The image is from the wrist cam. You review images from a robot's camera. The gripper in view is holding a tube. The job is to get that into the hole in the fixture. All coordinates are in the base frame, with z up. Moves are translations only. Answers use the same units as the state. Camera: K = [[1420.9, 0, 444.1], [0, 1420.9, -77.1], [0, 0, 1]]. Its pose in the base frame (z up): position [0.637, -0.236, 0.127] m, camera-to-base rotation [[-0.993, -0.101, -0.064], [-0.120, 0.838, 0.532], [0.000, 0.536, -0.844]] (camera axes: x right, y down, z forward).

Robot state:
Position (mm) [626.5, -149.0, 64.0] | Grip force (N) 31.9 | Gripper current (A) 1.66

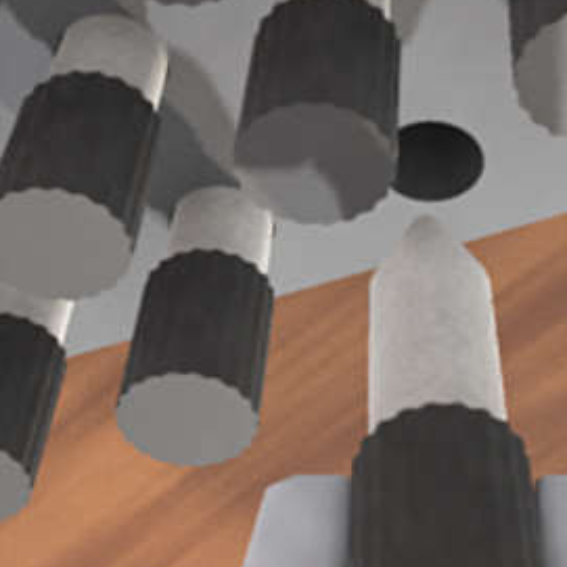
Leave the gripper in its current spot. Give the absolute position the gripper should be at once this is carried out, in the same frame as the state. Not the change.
[626.5, -149.0, 64.0]
